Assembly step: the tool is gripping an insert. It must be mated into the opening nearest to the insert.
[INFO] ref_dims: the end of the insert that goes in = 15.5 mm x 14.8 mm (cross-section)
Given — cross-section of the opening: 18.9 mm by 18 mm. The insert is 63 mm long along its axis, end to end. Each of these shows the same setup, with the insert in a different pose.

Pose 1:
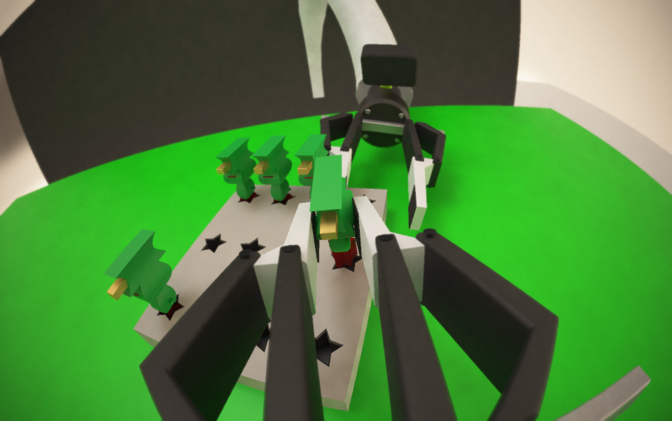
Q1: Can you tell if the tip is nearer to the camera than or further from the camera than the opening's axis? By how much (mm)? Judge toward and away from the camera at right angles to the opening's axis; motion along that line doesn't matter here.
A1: 2 mm nearer

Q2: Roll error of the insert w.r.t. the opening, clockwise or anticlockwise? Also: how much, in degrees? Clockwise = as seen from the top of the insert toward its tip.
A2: 11° anticlockwise

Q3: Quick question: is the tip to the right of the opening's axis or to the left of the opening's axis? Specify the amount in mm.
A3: 1 mm left

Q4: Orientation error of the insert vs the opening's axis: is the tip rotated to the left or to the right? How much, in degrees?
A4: 3° right

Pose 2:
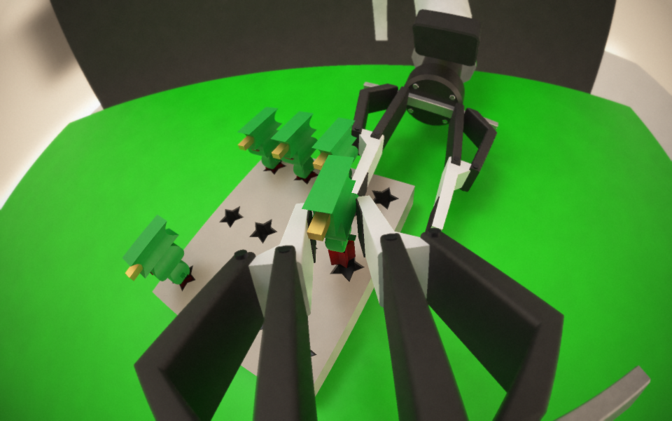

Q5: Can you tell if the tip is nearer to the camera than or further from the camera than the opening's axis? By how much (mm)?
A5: 2 mm further

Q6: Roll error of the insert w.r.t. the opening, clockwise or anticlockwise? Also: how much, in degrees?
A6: 12° anticlockwise

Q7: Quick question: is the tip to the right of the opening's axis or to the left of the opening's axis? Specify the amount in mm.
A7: 2 mm left

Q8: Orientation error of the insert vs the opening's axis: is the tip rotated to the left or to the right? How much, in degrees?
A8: 2° left

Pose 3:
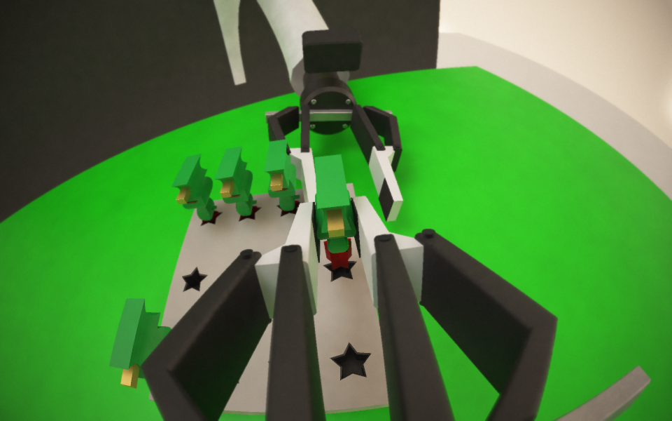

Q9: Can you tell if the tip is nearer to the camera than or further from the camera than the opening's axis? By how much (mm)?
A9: 0 mm

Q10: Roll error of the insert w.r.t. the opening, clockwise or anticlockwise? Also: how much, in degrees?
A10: 0°

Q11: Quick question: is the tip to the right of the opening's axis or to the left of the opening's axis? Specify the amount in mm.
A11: 0 mm

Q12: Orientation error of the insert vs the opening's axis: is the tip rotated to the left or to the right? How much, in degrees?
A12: 0°
